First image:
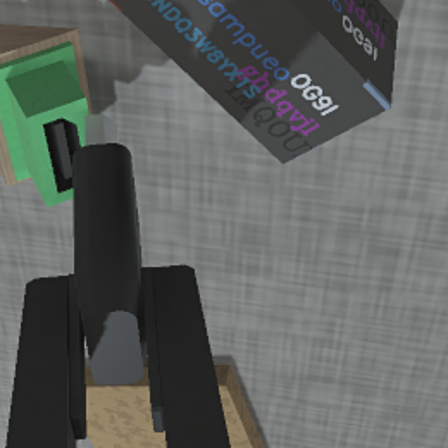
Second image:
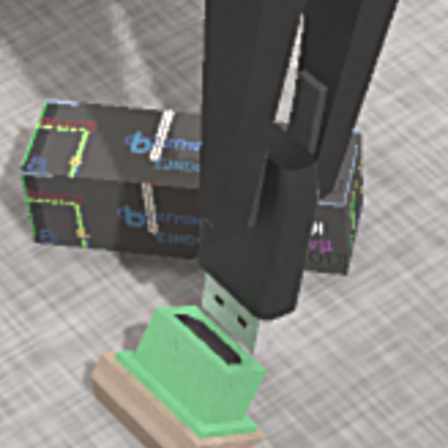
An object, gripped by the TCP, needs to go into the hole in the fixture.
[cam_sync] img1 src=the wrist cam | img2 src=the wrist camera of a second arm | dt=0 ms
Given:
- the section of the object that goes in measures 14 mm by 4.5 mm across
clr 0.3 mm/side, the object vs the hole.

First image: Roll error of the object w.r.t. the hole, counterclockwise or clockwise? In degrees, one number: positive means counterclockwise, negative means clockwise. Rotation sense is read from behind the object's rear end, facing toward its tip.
-1
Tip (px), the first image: (104, 147)
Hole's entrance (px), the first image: (66, 154)
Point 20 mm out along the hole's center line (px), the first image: (115, 241)
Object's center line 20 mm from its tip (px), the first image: (109, 246)
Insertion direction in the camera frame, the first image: [-0.40, -0.66, 0.63]
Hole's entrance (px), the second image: (211, 339)
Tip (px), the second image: (237, 326)
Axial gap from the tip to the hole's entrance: 1.9 mm
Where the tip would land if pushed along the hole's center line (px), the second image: (233, 336)
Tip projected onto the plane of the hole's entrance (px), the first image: (100, 140)
